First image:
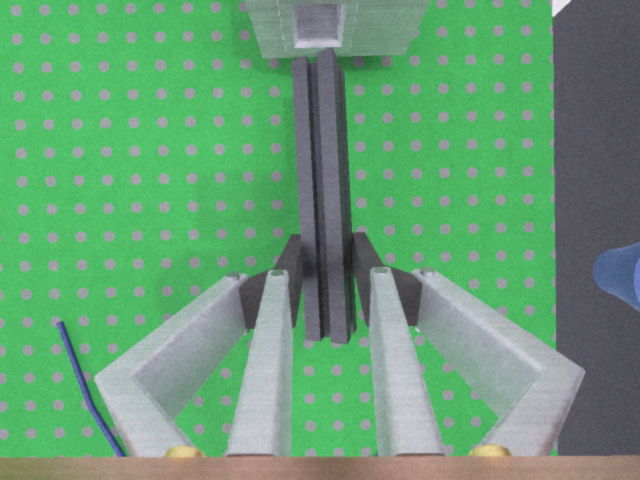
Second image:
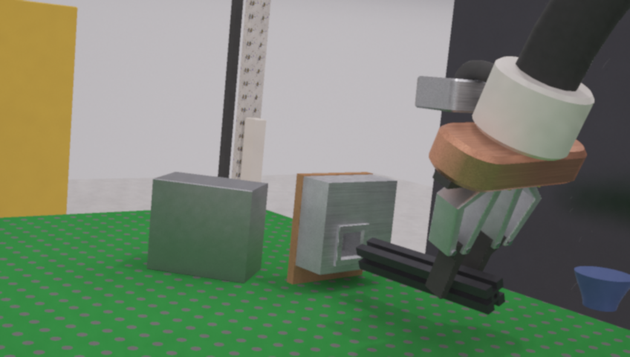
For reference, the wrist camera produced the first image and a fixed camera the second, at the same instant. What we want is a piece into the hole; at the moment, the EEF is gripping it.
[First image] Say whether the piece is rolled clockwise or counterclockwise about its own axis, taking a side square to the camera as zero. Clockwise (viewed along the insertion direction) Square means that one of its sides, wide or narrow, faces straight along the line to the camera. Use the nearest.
Counterclockwise
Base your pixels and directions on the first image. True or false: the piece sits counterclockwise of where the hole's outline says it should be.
True.
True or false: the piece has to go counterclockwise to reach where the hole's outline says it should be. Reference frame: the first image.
False.
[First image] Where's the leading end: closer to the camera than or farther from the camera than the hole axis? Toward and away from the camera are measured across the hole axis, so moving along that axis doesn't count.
Farther
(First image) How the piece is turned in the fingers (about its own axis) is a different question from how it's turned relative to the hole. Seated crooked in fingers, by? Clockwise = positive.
-19°
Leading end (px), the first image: (319, 67)
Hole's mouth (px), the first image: (318, 28)
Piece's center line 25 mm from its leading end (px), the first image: (321, 119)
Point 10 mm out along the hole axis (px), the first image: (318, 49)
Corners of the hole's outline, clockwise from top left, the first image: (294, 9), (341, 7), (338, 43), (298, 45)
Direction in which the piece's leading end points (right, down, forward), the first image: [-0.05, -1.00, -0.01]
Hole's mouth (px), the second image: (352, 244)
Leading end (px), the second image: (366, 253)
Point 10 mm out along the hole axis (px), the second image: (361, 247)
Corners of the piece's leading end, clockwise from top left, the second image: (355, 247), (372, 237), (376, 258), (359, 268)
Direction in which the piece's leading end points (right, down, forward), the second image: [-0.66, -0.16, 0.73]
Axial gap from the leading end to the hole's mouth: 16.4 mm
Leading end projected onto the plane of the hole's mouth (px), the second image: (352, 248)
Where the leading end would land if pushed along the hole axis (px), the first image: (318, 33)
